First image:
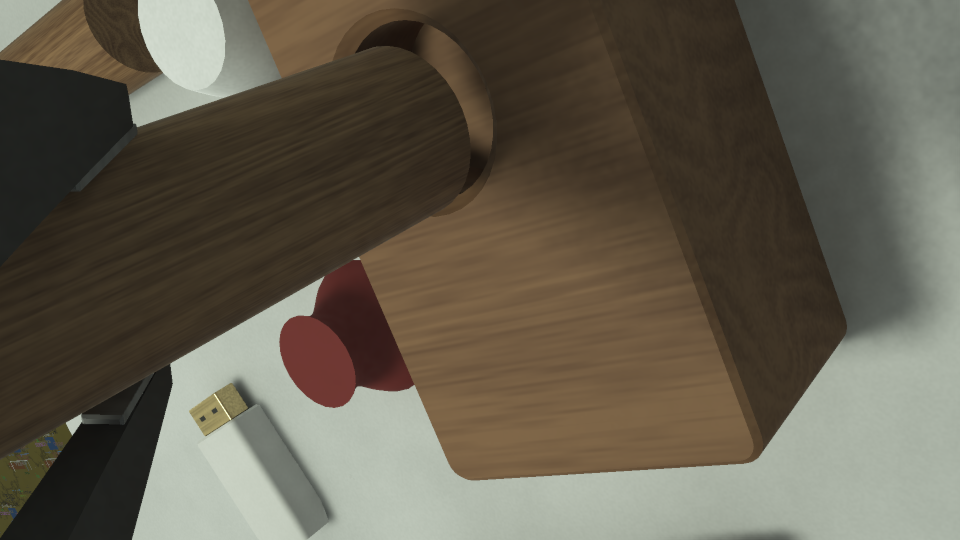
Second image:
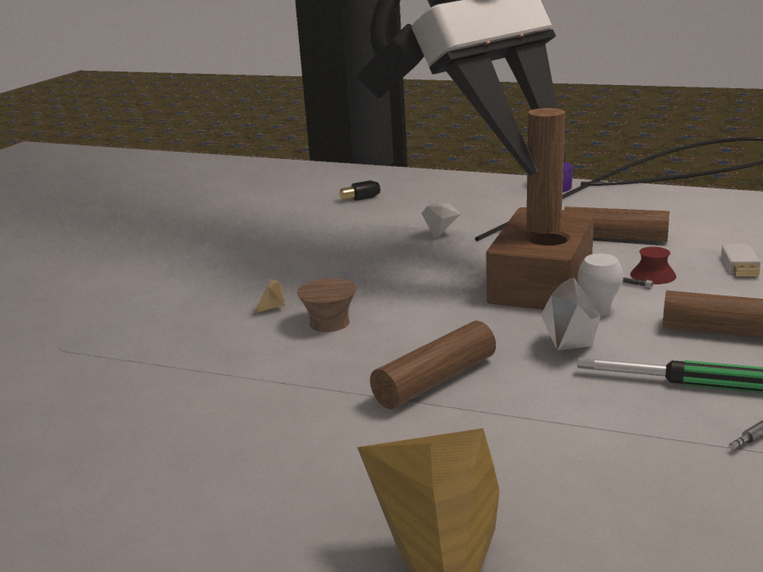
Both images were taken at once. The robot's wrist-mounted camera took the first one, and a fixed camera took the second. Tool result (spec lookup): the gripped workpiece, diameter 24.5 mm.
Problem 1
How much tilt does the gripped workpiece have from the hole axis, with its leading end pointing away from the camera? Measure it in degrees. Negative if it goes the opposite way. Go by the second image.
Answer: -0.5

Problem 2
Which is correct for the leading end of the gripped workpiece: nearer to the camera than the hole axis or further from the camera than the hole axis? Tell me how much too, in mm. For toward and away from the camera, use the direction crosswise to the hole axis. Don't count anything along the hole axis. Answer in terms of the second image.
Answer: further, 2.3 mm

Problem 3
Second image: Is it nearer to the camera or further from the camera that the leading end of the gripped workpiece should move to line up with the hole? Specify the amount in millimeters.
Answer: nearer, 2.3 mm

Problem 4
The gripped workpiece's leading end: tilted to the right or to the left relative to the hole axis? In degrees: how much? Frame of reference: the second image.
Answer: left, 0.5°
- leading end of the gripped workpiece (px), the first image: [399, 133]
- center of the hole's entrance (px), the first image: [408, 116]
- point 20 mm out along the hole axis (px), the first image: [315, 155]
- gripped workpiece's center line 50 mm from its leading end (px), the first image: [98, 268]
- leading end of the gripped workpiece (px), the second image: [543, 227]
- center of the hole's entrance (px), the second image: [547, 237]
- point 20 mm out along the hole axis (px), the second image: [548, 210]
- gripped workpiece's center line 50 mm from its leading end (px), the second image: [545, 158]
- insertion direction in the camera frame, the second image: [0.06, 0.91, 0.40]
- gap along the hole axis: 7.0 mm
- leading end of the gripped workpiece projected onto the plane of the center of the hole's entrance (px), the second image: [543, 236]
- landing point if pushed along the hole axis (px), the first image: [429, 120]

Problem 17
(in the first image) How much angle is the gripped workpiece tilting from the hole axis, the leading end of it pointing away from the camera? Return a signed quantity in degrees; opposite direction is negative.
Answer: -0.3
